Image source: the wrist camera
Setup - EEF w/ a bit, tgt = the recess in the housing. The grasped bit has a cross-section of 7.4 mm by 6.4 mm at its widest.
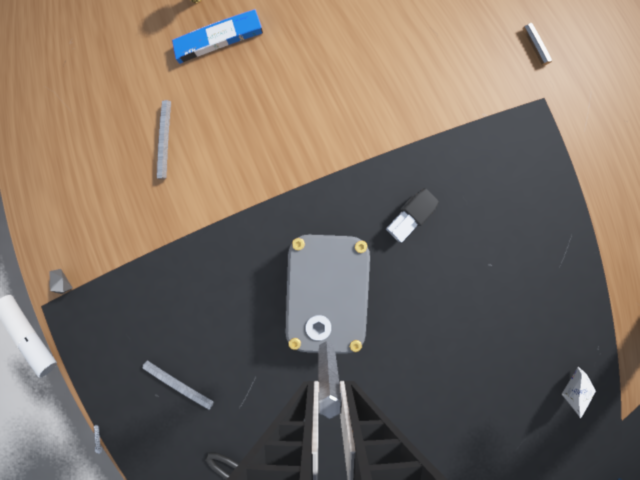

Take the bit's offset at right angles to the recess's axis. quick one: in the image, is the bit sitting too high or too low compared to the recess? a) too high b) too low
a

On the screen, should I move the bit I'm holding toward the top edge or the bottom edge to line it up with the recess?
bottom

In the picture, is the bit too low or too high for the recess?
It's too high in the picture.

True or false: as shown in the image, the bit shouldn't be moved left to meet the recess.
False

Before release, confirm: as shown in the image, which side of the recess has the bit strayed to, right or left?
Right

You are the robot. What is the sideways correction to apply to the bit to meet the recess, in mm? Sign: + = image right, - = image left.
-3.5 mm
